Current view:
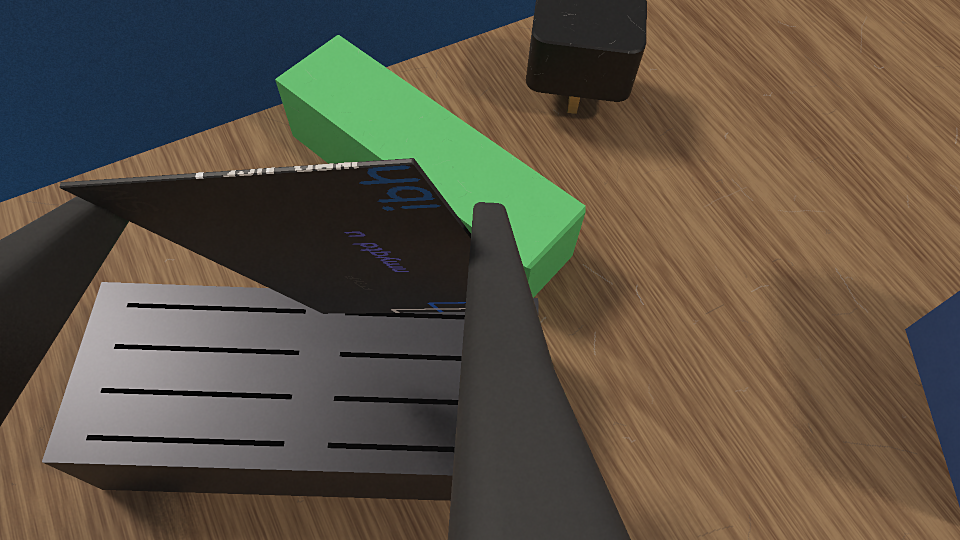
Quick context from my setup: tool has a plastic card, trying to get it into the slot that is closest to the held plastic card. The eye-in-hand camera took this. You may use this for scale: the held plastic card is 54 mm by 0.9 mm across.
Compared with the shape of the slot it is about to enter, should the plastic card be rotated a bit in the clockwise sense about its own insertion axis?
No
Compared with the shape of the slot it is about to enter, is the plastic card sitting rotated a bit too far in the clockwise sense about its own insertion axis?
Yes
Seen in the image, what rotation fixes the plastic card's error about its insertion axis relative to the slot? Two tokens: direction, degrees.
anticlockwise 2.2
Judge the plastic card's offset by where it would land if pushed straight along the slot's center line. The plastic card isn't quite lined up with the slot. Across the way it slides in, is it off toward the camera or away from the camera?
toward
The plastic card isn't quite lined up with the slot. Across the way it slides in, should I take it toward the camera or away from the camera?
away
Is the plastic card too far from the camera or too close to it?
Too close to the camera, by 1.4 mm.
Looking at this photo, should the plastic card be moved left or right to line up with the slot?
It should be moved right.
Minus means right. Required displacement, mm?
-1.6 mm
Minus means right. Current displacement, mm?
1.6 mm
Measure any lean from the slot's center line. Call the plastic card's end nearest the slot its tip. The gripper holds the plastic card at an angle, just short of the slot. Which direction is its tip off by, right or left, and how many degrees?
Right, 16.6 degrees
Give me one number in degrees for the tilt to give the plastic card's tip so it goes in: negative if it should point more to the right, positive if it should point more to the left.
+16.6°
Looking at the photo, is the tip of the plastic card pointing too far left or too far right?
It's pointing too far right.
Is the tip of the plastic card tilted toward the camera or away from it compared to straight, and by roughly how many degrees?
Away from the camera, 11.0°
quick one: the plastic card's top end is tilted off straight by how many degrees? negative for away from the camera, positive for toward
+11.0°
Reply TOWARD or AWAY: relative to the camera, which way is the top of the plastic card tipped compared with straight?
TOWARD
